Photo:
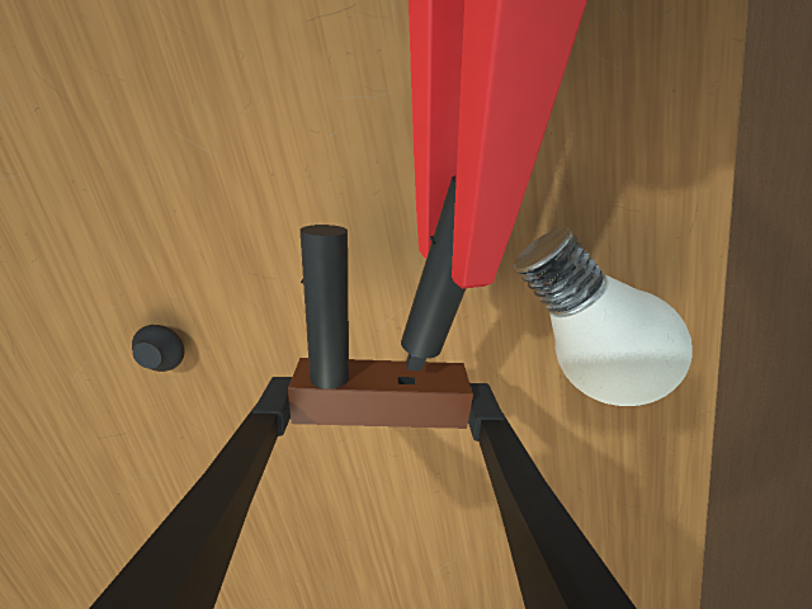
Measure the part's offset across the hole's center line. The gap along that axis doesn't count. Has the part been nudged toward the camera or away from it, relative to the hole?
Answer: Toward it

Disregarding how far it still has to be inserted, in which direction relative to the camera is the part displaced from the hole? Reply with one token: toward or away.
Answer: toward

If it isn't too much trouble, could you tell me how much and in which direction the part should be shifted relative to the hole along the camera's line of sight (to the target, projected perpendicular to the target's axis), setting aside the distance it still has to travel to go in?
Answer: 3 mm away from the camera

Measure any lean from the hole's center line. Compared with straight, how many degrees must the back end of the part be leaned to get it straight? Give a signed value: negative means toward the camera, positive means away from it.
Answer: +8°

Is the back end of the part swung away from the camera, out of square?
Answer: No

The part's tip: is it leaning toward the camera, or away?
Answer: away

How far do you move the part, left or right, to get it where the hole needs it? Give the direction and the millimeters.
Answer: 2 mm left

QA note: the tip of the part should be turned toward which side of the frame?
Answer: Right
